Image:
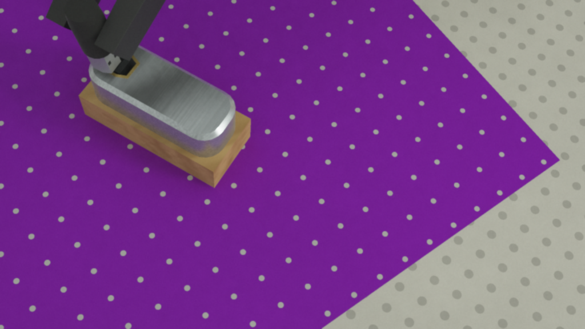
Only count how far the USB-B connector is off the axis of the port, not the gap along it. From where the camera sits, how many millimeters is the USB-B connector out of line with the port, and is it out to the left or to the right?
4.6 mm, to the left
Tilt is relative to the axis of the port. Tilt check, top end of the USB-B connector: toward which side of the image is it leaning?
Left
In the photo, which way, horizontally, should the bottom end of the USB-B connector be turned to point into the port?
Left
